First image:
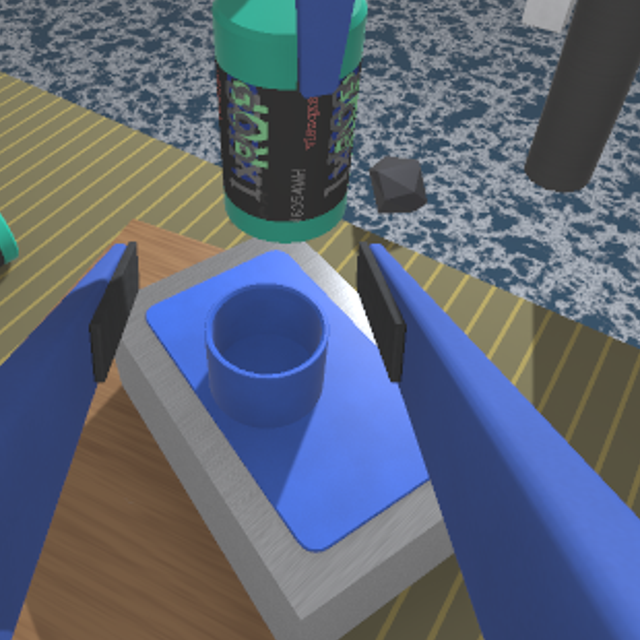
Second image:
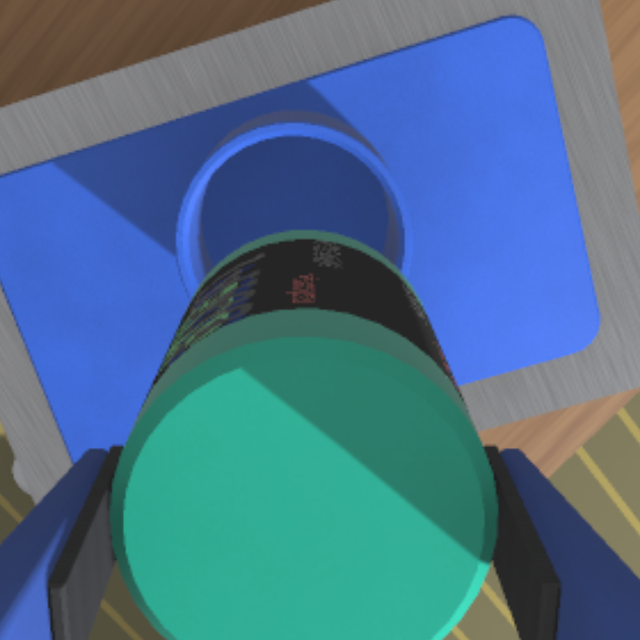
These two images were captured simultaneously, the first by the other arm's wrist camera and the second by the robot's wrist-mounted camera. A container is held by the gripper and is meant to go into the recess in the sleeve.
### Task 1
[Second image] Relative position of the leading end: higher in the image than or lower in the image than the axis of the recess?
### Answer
lower
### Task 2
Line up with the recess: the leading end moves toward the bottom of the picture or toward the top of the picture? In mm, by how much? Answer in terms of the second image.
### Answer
9 mm up
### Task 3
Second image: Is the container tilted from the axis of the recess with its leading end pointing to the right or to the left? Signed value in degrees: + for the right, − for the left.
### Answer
0
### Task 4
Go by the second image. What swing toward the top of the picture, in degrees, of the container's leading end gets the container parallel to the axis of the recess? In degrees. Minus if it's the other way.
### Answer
0
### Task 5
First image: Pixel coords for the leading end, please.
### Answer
(285, 204)
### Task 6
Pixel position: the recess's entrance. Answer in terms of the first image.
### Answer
(266, 326)
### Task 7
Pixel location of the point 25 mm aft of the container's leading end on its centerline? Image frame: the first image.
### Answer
(286, 154)
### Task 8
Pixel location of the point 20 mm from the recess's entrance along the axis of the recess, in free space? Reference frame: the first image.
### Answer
(266, 299)
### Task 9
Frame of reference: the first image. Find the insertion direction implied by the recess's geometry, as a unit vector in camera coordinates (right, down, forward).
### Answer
[0.02, 0.69, 0.72]
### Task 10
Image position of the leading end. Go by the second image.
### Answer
(305, 355)
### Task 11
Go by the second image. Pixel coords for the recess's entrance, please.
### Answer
(293, 245)
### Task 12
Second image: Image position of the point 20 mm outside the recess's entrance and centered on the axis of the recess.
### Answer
(292, 260)
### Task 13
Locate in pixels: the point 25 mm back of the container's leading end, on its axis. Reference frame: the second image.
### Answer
(305, 392)
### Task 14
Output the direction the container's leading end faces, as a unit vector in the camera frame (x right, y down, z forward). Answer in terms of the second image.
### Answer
[0.00, -0.37, 0.93]
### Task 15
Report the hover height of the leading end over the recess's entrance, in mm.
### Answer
73
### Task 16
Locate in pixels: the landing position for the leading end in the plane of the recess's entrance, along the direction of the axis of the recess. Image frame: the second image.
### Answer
(305, 279)
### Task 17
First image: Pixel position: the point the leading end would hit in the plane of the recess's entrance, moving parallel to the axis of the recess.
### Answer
(281, 318)
